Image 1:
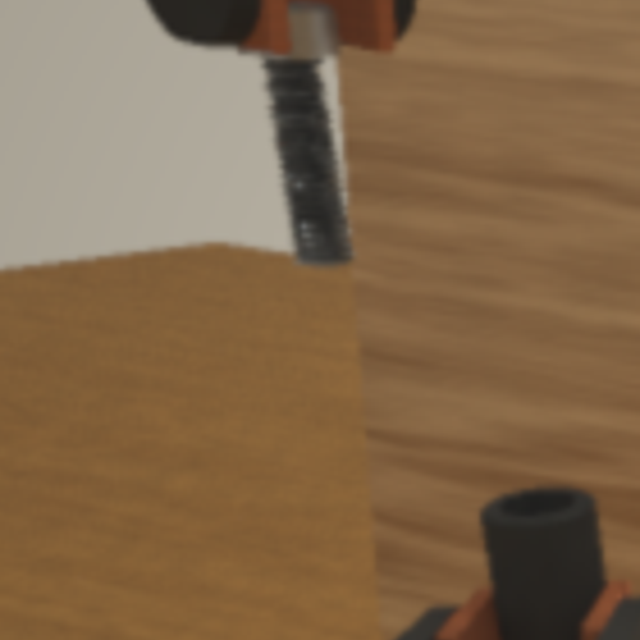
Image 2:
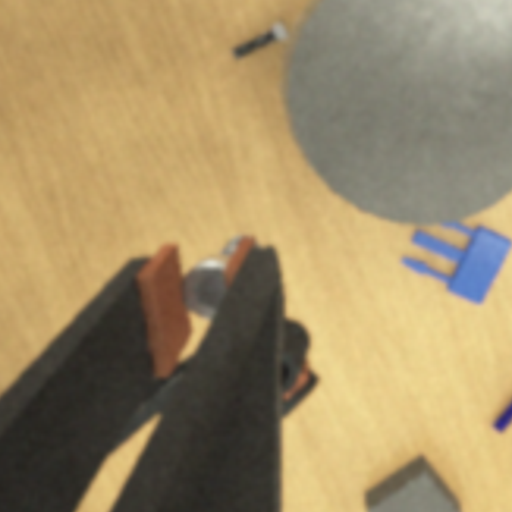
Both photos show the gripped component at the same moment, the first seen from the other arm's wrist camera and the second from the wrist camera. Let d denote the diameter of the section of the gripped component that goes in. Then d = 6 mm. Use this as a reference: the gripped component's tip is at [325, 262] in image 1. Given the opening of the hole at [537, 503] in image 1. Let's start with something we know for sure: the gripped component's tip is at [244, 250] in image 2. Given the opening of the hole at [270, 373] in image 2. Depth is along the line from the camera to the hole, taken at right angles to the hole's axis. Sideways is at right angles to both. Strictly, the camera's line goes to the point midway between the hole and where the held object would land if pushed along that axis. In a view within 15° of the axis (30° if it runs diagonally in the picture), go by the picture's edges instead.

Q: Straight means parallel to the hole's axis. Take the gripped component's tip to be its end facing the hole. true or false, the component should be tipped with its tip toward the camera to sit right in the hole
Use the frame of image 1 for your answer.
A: true

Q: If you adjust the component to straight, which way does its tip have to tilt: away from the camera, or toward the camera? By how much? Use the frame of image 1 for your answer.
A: Toward the camera, 3 degrees

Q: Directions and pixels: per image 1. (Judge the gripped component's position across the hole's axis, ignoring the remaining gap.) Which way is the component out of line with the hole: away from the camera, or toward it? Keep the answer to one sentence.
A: It is out of line away from the camera.

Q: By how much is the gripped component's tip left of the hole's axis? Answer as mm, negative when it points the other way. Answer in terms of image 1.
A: 16

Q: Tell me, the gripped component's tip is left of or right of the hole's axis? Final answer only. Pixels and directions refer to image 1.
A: left
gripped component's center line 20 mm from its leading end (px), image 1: [291, 61]
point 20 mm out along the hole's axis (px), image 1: [508, 304]
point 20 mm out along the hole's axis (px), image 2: [253, 409]
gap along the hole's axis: 21 mm
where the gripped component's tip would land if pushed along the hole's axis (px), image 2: [264, 229]
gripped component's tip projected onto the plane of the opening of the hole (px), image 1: [363, 455]
